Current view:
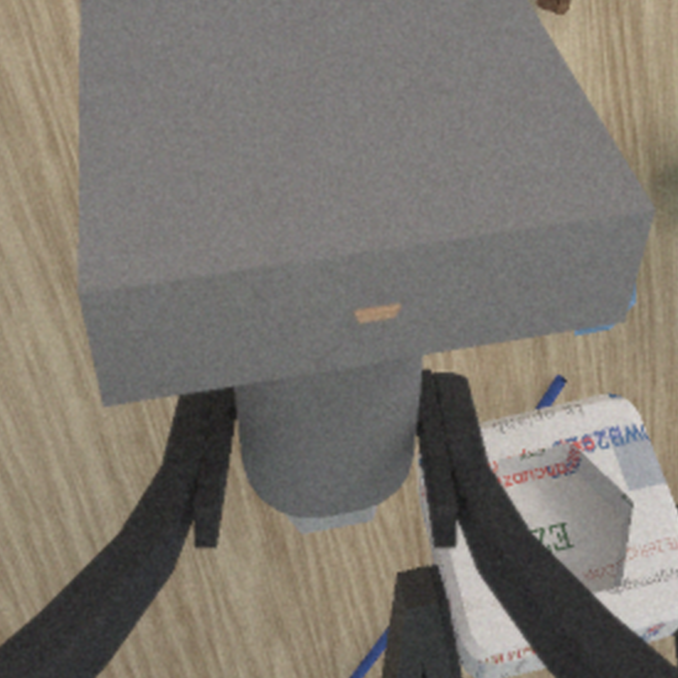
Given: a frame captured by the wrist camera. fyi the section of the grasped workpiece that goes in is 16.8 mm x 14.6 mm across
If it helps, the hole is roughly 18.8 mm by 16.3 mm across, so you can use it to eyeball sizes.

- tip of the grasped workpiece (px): [325, 472]
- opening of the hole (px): [557, 520]
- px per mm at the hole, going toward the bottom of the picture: 9.2

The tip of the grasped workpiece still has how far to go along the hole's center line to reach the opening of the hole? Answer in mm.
Can't tell exactly from nearly end-on: about 0 to 8 mm. A look from the side would settle it.
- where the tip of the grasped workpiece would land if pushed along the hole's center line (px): [327, 480]

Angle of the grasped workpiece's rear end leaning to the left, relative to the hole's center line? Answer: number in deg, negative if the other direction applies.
-4

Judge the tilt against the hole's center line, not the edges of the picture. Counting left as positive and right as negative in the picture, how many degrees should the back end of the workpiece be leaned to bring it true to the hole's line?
4°

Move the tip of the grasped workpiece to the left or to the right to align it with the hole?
right

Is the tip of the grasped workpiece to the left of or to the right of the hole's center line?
left

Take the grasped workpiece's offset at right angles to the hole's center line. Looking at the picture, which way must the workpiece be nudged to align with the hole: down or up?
Down

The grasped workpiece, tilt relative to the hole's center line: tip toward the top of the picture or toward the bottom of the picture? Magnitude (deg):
15° down

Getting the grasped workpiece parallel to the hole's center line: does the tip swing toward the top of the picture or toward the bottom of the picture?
up
